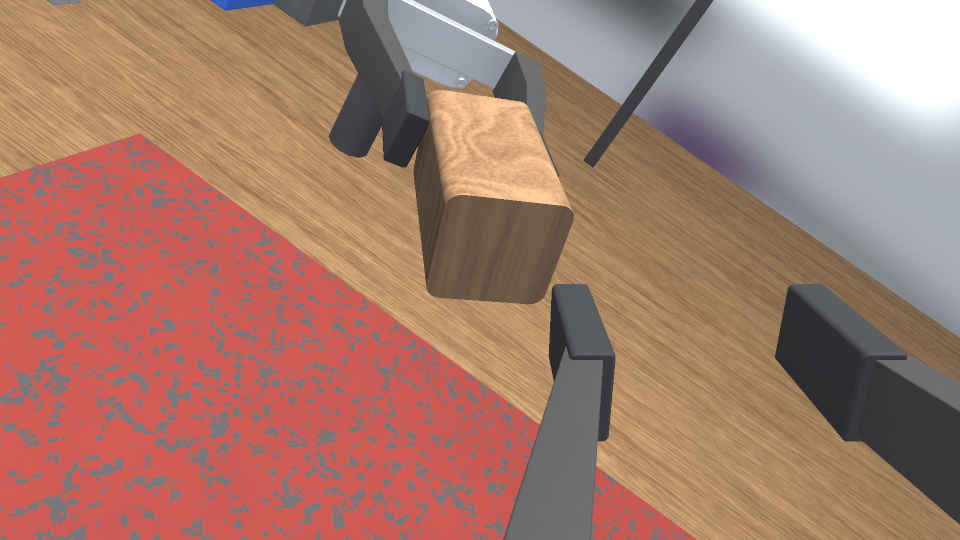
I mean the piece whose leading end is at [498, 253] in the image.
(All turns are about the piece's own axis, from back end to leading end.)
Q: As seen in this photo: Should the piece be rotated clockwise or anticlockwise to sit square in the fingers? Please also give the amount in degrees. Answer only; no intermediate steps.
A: Clockwise, 16°
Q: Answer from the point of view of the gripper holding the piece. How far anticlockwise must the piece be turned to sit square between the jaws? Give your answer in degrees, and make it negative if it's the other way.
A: +16
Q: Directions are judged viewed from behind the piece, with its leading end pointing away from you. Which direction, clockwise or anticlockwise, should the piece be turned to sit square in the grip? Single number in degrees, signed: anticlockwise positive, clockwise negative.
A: +16
